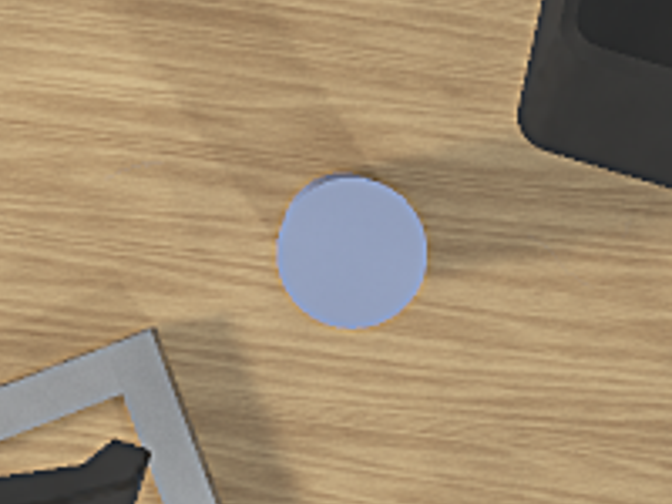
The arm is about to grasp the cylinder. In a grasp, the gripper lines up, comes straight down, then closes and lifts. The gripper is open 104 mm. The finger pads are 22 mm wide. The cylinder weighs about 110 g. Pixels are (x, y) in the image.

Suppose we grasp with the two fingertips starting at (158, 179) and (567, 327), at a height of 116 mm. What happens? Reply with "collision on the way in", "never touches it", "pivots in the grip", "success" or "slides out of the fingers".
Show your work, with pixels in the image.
Way in: clear.
Between the pads: nothing. They close 2 mm short of it.
Answer: never touches it
